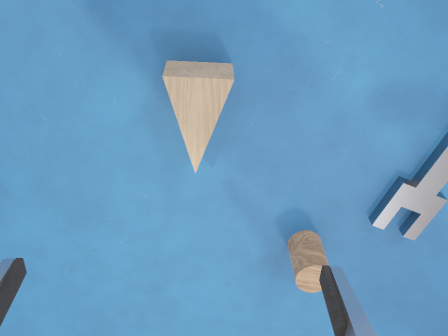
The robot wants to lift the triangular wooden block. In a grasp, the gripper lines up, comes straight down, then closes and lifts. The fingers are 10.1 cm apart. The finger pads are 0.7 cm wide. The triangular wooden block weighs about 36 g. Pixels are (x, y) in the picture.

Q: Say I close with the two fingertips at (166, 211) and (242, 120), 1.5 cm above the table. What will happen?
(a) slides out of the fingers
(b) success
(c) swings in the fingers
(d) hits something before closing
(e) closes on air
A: e
